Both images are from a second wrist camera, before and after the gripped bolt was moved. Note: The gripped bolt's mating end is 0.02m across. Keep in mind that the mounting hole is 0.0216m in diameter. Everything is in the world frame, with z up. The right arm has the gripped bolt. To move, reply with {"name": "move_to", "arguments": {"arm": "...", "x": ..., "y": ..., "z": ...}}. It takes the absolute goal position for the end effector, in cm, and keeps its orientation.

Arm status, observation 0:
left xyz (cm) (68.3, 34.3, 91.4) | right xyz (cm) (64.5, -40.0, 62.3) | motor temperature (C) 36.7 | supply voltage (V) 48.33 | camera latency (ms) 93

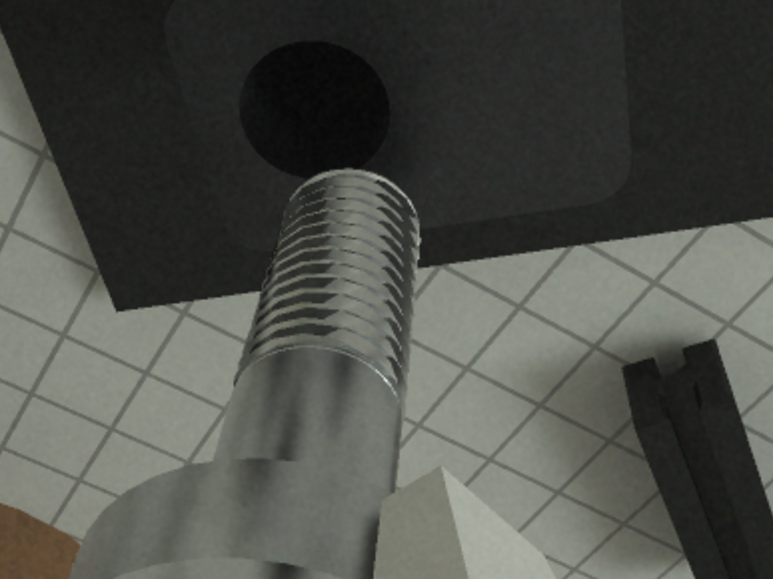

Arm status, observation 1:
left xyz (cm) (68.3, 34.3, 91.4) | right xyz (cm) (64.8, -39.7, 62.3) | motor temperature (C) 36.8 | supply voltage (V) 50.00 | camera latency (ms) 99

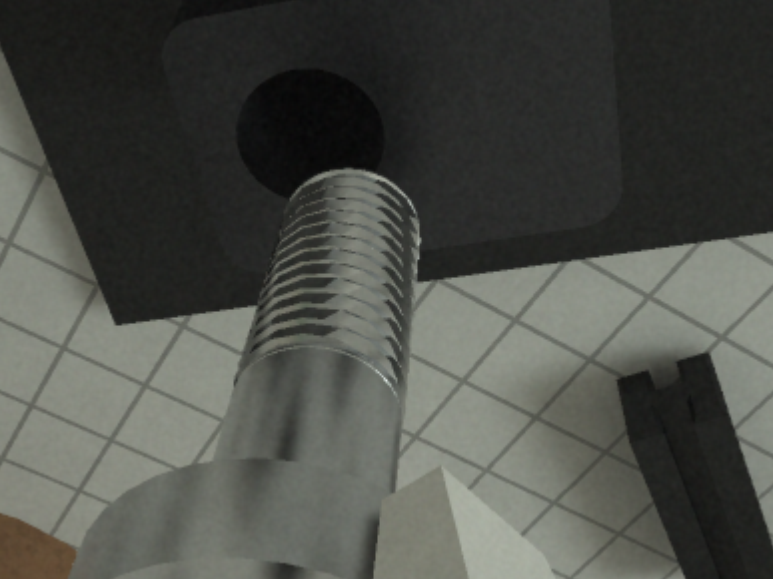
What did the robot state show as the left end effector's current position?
(68.3, 34.3, 91.4)
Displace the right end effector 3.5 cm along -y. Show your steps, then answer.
Now at (64.8, -39.7, 62.3)
Move by (0.0, -3.5, 0.0)
x: 64.8 + 0.0 = 64.8
y: -39.7 - 3.5 = -43.2
z: 62.3 + 0.0 = 62.3
So: {"name": "move_to", "arguments": {"arm": "right", "x": 64.8, "y": -43.2, "z": 62.3}}
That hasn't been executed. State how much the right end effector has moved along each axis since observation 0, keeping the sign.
(0.3, 0.3, 0.0)
